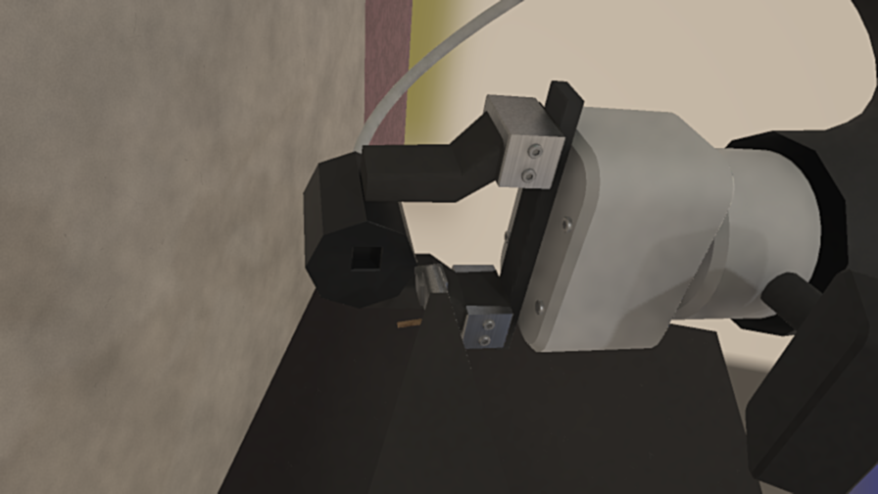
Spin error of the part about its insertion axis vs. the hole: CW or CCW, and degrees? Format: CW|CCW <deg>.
CCW 8
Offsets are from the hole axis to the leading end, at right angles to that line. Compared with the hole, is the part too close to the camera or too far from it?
Too far
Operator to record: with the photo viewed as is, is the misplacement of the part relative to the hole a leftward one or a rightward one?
Rightward
